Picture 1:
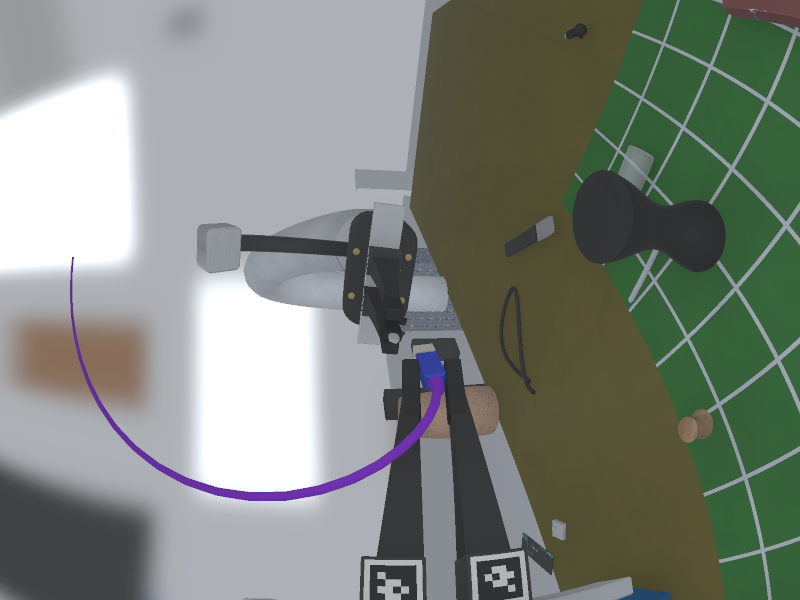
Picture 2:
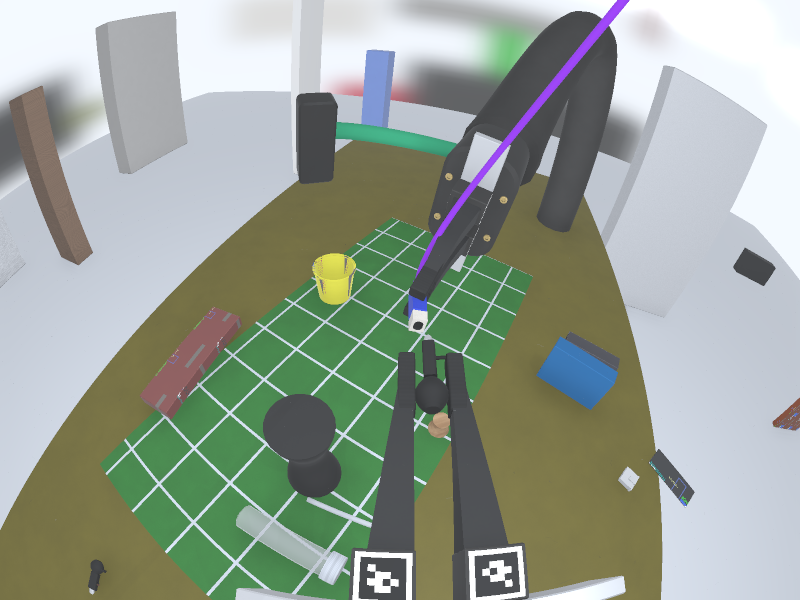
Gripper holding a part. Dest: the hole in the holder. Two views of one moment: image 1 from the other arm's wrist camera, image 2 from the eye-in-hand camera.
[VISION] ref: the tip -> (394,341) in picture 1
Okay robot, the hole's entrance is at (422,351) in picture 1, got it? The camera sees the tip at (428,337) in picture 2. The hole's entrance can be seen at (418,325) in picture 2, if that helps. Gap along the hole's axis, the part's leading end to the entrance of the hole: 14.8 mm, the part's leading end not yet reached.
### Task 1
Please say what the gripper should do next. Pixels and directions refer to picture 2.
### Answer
Roll the part 20.3° clockwise, as seen from its back end. Shift the part 0.0041 m left and 0.0095 m to the far side. Then slide it straight in.
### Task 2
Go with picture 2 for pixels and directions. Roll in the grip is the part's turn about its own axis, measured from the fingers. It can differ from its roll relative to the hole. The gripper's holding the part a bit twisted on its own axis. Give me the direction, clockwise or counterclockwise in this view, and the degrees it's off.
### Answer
Counterclockwise, 8.7°
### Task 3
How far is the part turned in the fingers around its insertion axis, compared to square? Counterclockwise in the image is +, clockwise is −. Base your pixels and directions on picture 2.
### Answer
8.7°
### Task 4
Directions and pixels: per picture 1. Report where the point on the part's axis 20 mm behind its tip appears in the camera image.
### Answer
(390,323)
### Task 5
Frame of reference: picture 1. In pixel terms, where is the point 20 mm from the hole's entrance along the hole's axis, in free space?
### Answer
(414,331)
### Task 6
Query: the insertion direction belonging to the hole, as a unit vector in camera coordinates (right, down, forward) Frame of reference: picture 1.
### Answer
[0.13, 0.35, -0.93]
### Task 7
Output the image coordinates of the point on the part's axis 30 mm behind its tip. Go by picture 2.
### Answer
(432,401)
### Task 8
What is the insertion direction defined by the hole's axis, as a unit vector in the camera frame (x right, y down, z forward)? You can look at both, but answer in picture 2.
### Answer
[0.01, -0.70, 0.72]
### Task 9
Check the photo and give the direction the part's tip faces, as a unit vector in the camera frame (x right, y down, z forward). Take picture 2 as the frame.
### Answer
[0.00, -0.70, 0.72]
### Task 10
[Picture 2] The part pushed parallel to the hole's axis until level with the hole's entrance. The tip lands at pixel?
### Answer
(426,311)
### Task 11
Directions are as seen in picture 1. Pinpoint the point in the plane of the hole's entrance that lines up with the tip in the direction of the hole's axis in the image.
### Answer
(399,356)
